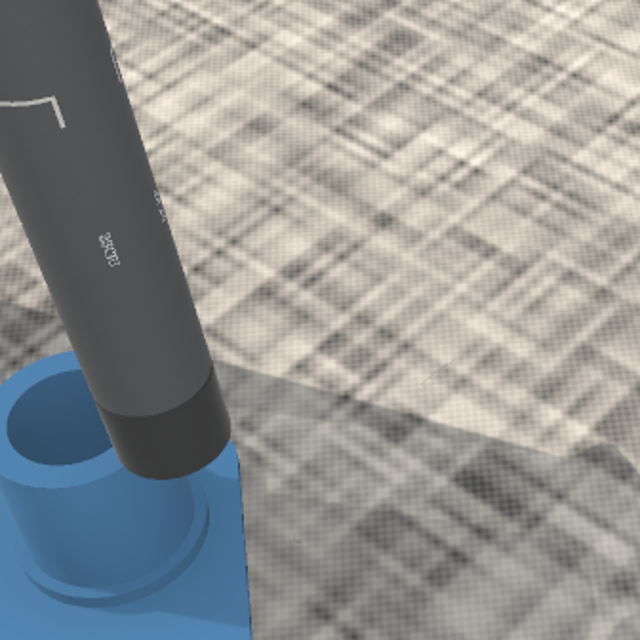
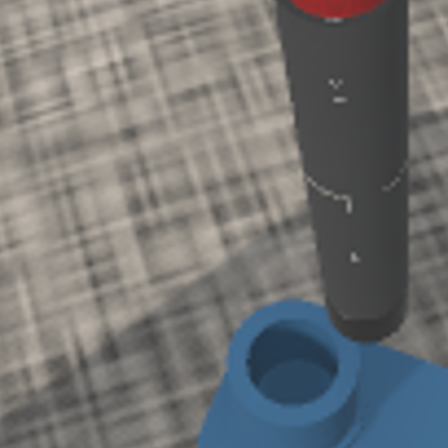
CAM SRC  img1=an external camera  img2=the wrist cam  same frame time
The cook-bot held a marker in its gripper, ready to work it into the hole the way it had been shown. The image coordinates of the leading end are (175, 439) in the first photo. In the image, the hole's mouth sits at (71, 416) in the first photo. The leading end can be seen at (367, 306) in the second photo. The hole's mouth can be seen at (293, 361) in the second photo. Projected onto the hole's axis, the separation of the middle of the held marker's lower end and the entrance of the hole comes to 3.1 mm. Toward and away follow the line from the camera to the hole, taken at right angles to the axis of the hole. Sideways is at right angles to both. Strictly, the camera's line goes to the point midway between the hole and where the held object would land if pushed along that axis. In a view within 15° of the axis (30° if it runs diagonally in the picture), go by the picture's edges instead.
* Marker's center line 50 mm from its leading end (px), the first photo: (80, 179)
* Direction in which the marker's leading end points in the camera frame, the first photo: [0.07, 0.67, 0.74]
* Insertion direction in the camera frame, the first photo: [0.02, 0.64, 0.76]
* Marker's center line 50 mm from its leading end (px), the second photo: (358, 200)
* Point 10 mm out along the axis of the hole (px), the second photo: (291, 344)
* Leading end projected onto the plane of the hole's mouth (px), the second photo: (367, 311)
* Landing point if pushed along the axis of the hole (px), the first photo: (179, 452)
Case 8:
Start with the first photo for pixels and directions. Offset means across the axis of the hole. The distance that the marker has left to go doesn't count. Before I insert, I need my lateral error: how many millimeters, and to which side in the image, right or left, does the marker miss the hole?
13.7 mm, right
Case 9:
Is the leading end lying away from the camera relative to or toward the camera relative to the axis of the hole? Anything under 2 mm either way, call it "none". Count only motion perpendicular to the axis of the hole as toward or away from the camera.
Toward
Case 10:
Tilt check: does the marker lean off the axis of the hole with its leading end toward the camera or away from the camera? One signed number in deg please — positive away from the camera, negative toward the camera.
-3.0
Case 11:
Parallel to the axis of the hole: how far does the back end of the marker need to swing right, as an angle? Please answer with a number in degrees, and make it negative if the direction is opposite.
1.8
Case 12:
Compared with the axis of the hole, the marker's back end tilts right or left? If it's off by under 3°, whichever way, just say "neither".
neither
